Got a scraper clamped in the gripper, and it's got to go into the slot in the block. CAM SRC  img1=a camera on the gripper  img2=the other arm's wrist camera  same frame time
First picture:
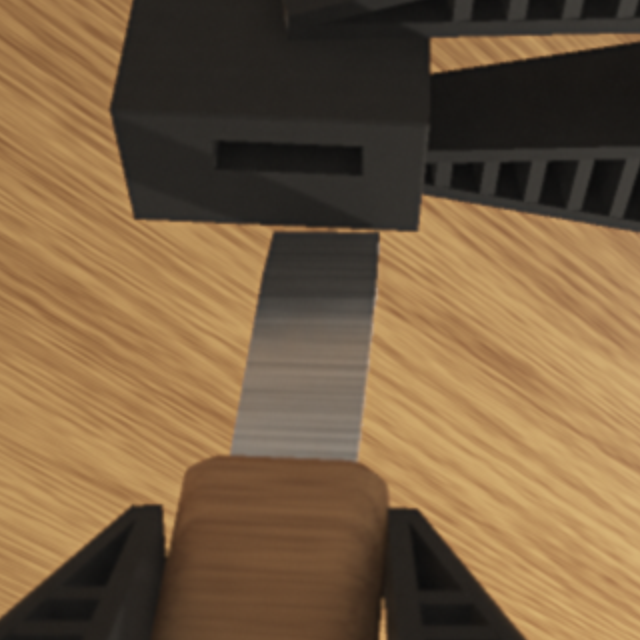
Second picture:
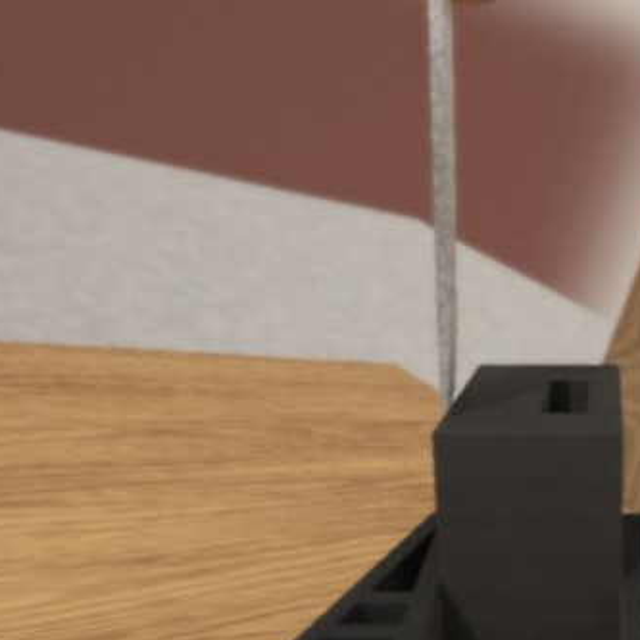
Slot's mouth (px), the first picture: (287, 158)
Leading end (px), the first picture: (326, 233)
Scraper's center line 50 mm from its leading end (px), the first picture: (279, 560)
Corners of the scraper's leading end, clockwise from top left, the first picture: (273, 230), (380, 232), (380, 235), (274, 234)
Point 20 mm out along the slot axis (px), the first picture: (274, 282)
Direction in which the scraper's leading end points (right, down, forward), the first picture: [0.10, -0.87, 0.48]
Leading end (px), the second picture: (449, 399)
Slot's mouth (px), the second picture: (566, 395)
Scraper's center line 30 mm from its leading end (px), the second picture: (442, 91)
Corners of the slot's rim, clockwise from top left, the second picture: (549, 380), (589, 380), (586, 413), (539, 413)
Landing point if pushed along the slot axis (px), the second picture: (449, 403)
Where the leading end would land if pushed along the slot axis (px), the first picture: (326, 230)
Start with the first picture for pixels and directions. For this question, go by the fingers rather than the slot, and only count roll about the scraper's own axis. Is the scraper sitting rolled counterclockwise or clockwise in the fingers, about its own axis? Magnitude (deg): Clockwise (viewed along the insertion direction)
Counterclockwise, 5 deg
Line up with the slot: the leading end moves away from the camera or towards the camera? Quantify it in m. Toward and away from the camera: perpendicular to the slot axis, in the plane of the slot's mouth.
Towards, 0.0119 m
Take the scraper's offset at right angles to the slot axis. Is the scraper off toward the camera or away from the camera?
away from the camera
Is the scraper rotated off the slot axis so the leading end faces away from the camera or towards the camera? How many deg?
Away, 1 deg
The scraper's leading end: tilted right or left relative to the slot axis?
Right
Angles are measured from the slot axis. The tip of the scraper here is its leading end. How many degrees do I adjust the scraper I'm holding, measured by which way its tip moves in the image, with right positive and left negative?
-3°
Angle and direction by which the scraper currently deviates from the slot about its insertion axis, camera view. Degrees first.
5° counterclockwise
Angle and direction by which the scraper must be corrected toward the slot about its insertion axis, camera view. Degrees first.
5° clockwise
